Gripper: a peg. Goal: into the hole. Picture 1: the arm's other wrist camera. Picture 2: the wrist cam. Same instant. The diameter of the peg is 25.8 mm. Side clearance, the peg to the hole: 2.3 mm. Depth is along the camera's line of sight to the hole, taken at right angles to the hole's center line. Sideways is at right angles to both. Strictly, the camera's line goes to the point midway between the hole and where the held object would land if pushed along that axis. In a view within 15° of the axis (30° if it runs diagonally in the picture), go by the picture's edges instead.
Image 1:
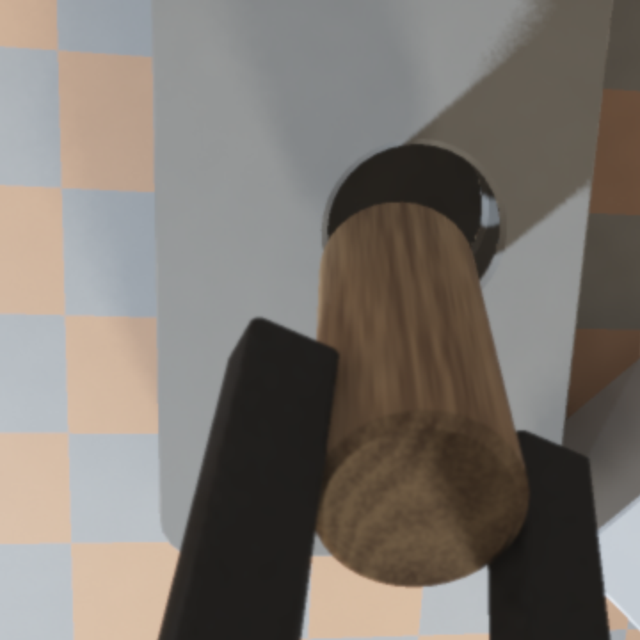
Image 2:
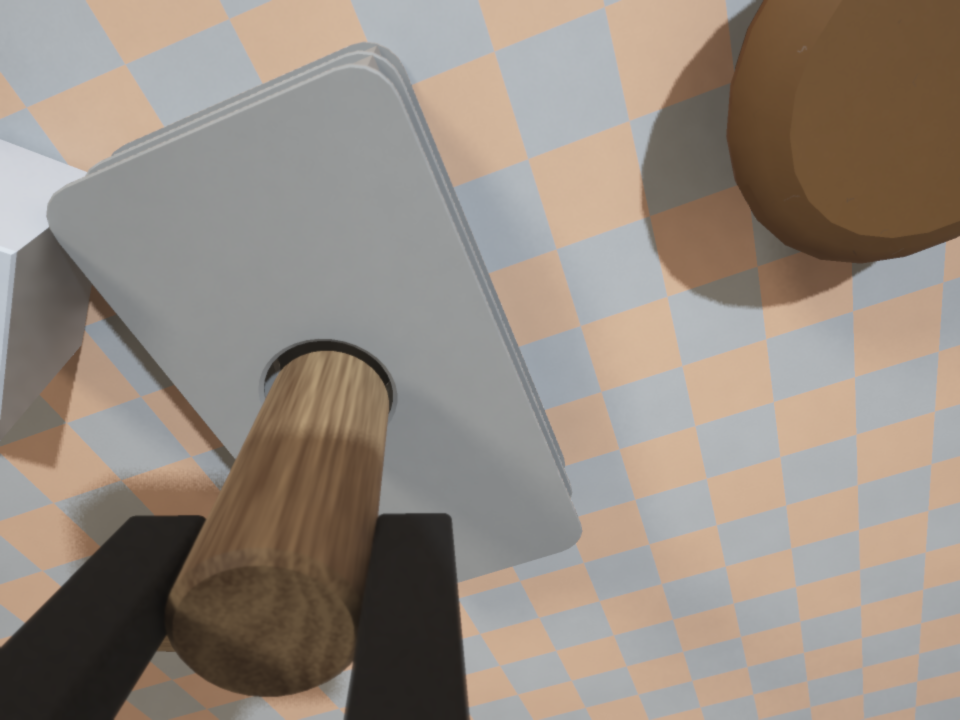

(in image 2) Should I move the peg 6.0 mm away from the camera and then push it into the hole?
Not yet. Tilt the peg's tail end 10 degrees away from the camera, pivoting on its tip. Then make that move, and guide it straight in.
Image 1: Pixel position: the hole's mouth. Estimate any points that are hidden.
[415, 232]
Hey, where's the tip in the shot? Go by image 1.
[397, 271]
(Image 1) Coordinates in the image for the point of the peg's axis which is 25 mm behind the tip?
[404, 343]
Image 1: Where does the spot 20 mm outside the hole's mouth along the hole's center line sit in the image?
[433, 264]
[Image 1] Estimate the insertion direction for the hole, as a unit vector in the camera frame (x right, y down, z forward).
[-0.18, -0.34, 0.92]
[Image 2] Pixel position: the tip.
[331, 401]
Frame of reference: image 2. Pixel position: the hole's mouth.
[328, 396]
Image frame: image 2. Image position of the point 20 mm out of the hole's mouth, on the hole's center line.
[316, 452]
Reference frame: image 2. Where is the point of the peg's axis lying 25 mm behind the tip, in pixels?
[313, 463]
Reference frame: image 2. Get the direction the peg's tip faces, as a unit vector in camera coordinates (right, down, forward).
[-0.08, -0.40, 0.91]
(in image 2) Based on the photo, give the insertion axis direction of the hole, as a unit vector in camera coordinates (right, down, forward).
[-0.07, -0.55, 0.83]
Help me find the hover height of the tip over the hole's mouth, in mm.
9.3
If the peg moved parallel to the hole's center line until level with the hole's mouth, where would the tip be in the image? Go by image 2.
[336, 377]
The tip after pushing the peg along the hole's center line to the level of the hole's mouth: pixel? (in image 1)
[390, 255]
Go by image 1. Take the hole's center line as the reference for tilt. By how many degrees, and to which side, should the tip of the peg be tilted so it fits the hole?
8° to the left
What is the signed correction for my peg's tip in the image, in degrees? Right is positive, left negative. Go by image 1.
-8°
